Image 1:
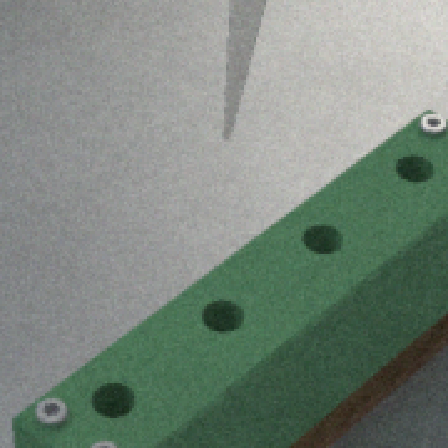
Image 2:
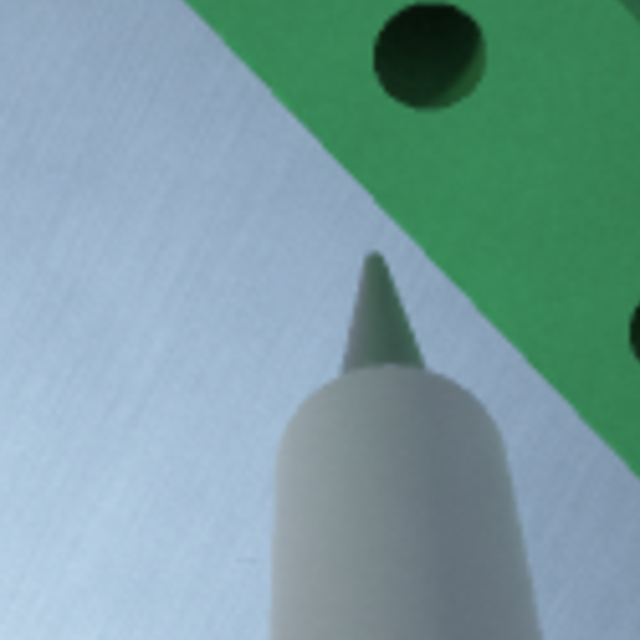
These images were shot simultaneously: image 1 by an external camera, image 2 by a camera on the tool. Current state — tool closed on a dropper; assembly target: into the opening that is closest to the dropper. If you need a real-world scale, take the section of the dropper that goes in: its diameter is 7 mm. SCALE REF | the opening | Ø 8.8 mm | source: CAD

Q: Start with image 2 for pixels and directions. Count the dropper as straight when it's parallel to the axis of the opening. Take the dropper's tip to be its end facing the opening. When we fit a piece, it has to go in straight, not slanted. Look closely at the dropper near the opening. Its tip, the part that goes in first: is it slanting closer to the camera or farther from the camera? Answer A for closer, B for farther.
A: B
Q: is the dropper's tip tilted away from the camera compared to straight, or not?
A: yes
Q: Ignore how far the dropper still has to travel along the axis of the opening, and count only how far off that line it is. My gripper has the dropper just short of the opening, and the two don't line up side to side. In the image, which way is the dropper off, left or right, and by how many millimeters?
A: Left, 6.3 mm
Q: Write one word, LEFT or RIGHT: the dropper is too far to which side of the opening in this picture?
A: LEFT
